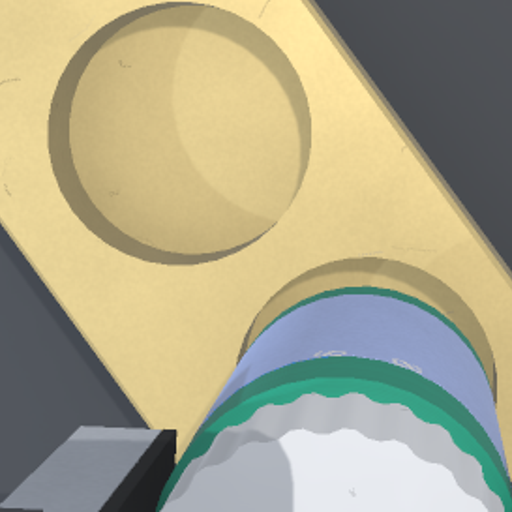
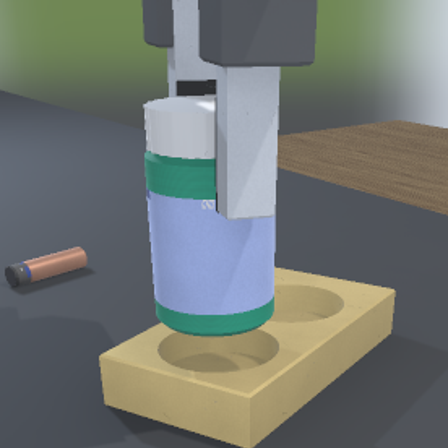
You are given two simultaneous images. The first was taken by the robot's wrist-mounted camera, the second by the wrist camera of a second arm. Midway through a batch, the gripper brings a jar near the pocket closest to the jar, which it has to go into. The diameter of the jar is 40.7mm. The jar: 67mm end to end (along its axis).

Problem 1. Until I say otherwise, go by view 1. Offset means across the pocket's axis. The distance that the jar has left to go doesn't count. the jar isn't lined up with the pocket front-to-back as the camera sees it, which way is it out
back, away from the camera
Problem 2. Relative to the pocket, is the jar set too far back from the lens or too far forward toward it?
Too far back from the lens, 0.8 mm.
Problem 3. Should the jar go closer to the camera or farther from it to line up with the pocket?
Closer
